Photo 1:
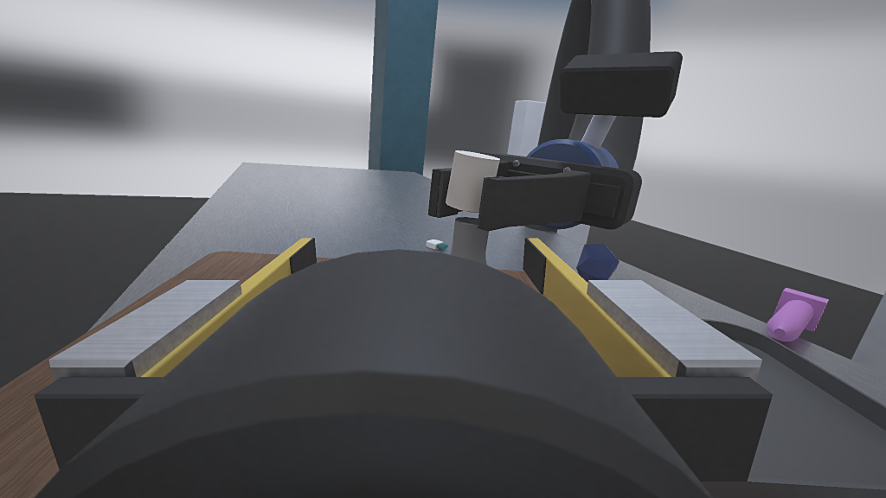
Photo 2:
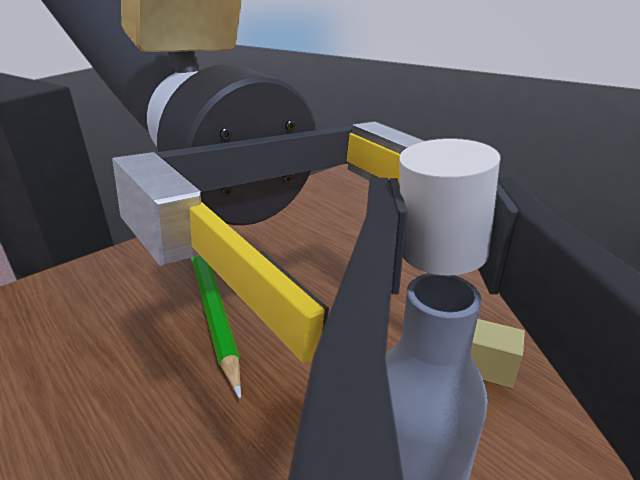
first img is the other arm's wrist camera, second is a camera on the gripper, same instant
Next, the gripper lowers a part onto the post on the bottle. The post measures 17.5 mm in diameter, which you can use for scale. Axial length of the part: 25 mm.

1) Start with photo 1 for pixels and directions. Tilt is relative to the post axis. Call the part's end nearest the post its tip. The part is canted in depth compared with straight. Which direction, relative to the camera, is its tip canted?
Away from the camera
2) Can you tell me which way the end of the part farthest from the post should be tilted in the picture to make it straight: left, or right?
Left
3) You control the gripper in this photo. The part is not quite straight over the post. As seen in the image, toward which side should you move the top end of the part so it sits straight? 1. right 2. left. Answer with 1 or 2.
2
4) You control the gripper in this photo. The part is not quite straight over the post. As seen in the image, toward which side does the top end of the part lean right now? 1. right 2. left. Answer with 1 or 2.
1
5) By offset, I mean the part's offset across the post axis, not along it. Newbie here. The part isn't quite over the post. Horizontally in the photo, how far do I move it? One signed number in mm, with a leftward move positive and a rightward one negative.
-4 mm
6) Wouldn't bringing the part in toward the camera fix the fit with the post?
No
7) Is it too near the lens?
Yes
